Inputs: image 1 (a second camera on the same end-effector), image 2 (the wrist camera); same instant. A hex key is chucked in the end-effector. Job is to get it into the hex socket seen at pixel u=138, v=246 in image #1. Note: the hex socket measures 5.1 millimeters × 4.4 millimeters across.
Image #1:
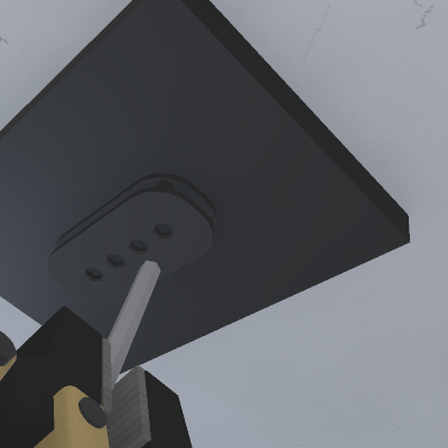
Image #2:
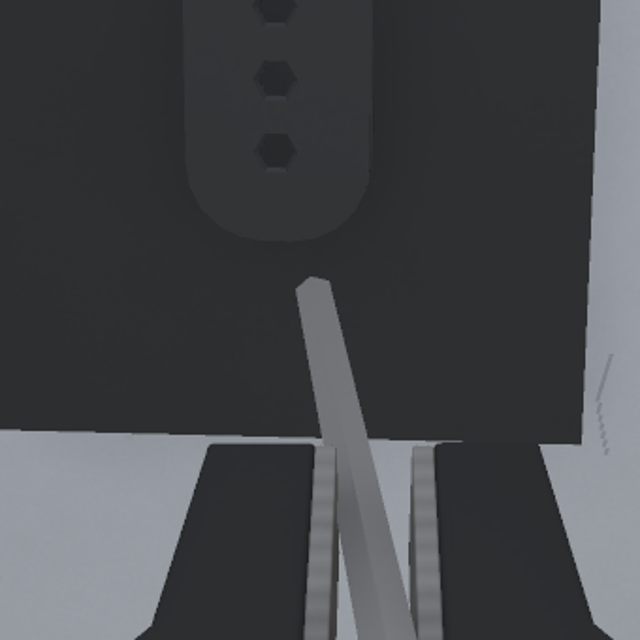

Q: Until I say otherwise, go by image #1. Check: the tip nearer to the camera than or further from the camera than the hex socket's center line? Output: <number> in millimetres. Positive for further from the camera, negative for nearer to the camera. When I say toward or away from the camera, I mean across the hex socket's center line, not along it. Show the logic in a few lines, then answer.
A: Tip at (150, 268), hex socket at (138, 246)
Gap along the axis ≈ 27.8 mm
Pushed straight in, it lands at (174, 189)
Its miss has a component of 65.5 px nearer to the camera
Scale that way ≈ 2.71 px/mm
Offset = 65.5 / 2.71 = 24.2 mm
So: -24.2
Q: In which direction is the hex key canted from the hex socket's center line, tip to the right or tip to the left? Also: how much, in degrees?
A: right, 4°
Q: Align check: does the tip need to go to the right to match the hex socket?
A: no
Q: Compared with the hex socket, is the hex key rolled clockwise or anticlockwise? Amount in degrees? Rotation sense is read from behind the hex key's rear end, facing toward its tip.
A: clockwise, 18°
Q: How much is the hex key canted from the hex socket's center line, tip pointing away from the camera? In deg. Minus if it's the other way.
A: 16
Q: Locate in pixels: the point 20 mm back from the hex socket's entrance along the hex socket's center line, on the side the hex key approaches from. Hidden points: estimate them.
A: (121, 300)
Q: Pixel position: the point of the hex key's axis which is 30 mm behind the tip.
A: (116, 348)
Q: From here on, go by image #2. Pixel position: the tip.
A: (314, 292)
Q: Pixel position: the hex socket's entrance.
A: (275, 80)
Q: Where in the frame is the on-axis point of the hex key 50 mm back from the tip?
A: (374, 574)
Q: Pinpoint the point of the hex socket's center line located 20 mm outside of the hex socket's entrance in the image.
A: (251, 91)
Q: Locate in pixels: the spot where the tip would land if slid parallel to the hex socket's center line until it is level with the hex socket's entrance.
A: (335, 244)
